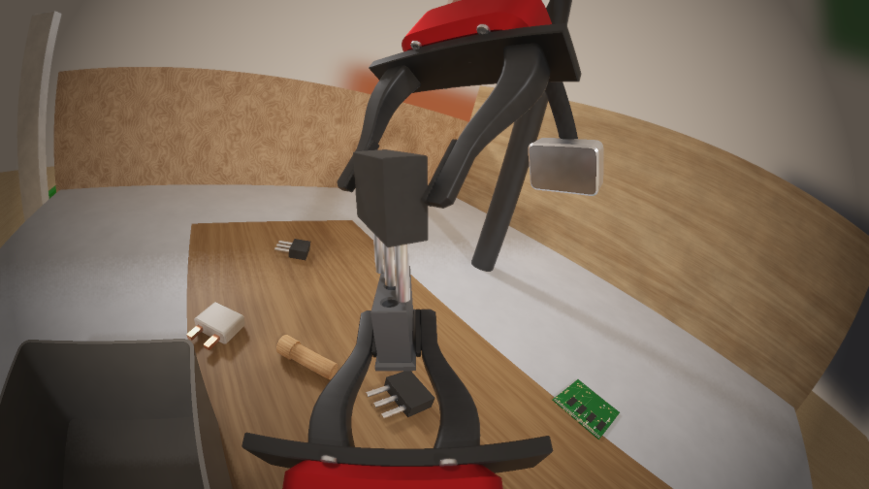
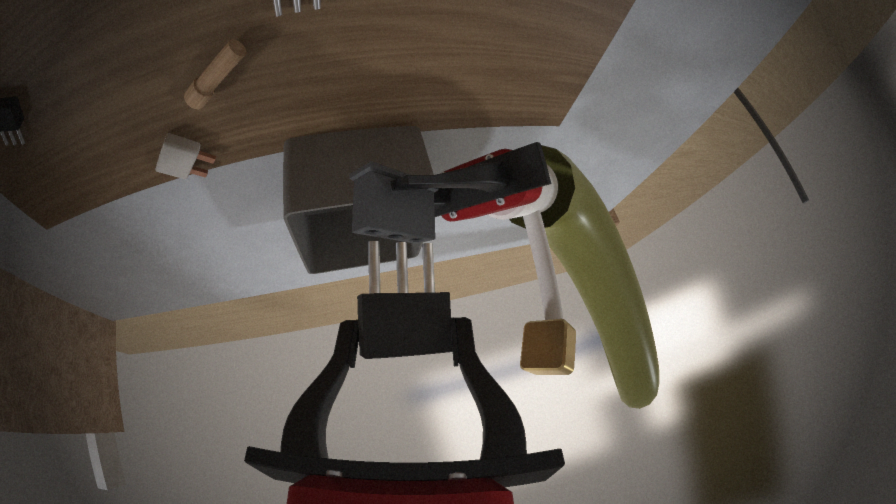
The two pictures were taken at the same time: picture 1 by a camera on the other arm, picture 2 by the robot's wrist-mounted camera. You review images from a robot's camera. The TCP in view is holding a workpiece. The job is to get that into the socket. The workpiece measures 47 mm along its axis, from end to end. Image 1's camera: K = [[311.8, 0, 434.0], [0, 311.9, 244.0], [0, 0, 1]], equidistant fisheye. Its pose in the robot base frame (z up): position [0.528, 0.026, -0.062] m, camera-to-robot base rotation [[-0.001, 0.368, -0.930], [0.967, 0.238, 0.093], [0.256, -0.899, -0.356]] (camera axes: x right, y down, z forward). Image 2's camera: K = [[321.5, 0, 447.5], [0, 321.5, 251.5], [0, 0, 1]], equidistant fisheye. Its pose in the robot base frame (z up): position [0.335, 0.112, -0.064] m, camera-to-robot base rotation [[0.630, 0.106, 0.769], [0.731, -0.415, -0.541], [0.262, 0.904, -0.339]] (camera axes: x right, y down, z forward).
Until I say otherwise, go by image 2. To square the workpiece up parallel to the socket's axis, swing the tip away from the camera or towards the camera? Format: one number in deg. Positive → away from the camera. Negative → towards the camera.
-1

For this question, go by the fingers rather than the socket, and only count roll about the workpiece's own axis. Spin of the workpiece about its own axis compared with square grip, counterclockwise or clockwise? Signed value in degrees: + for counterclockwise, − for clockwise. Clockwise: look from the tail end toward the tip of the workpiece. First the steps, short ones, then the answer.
Across its tip, its midline runs from [368, 241] to [431, 244]
Square in the fingers, that would run from [369, 244] to [434, 241]
So it's rolled about 22° clockwise
=> -22

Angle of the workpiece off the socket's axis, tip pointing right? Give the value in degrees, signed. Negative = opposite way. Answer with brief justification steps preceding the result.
Tip at [401, 243]
30 mm back along its center line: [403, 313]
If it were straight, that would be at [403, 313]
The difference has a component of 1.0 px right
At about 2.39 px/mm, that's 1.0 / 2.39 = 0.4 mm
Its tail end leans asin(0.4 / 30) = 1° that way, so its tip points left
=> -1

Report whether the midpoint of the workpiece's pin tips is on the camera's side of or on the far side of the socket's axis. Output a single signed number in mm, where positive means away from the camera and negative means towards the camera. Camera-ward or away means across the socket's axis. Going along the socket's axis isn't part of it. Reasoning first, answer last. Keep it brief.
Image 2: tip at [401, 243], socket at [395, 236]
Image 1: tip at [391, 283], socket at [392, 285]
Let g be the gap along the axis, d the offset away from image 2's camera, and s the offset to the right in image 2
s ≈ 2.4 mm
In image 2 it looks 2.9 mm out along the axis: 0.97 g + 0.23 d = 2.9
In image 1 it looks -0.4 mm across the axis (right is positive): -0.84 d + 0.54 s = -0.4
Solving: g = 2.5 mm, d = 2.0 mm
=> +2.0

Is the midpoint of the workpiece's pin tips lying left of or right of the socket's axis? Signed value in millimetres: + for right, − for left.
+2.4

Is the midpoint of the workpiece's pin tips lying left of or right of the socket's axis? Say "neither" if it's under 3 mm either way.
neither

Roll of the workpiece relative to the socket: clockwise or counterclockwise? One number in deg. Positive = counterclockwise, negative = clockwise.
+25
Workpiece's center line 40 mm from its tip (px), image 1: [385, 174]
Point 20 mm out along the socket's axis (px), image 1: [388, 236]
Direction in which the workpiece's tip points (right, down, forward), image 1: [0.00, 0.93, 0.36]
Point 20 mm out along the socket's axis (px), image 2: [396, 283]
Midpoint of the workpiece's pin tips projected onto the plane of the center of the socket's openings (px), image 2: [401, 237]
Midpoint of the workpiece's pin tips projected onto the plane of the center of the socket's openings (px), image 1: [392, 289]

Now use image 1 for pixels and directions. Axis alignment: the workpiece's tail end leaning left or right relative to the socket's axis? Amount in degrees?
Right, 1°

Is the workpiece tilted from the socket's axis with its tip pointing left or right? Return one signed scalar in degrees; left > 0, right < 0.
+1

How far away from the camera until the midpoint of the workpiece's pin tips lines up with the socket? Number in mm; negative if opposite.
+3.1

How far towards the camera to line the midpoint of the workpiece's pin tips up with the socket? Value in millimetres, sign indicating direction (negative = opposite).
-3.1
